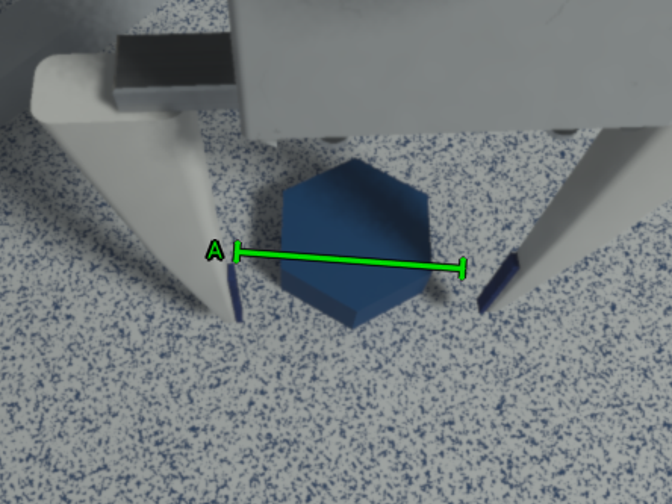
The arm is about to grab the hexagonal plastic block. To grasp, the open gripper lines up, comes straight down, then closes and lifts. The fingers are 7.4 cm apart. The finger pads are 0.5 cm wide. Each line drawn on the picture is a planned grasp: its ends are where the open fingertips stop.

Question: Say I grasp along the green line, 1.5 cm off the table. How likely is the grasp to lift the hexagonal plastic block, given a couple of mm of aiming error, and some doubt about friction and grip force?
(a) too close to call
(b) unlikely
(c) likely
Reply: c
